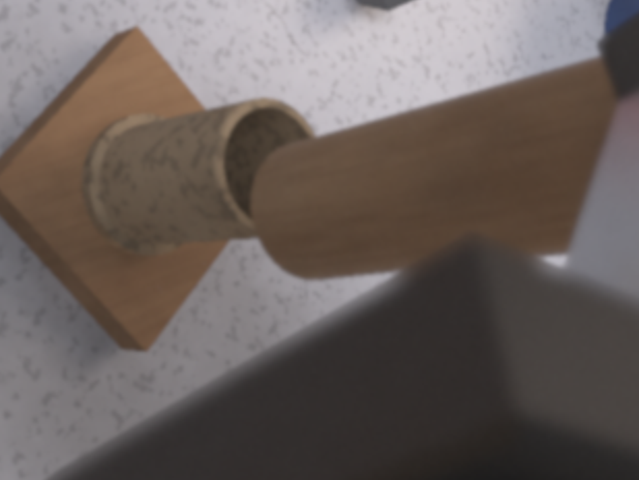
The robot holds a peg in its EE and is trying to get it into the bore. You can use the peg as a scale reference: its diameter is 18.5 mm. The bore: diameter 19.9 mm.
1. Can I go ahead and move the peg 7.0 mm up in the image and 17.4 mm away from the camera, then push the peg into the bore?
Not yet. Swing the peg's rear end 4 degrees down in the image and 3 degrees away from the camera, pivoting on its leading end. Then make that move, and slide it straight in.
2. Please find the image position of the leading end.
(307, 210)
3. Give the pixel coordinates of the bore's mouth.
(272, 166)
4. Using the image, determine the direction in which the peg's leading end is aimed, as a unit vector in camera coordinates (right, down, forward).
[-0.47, 0.21, 0.86]
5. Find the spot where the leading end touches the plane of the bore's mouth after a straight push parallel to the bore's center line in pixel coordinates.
(190, 220)
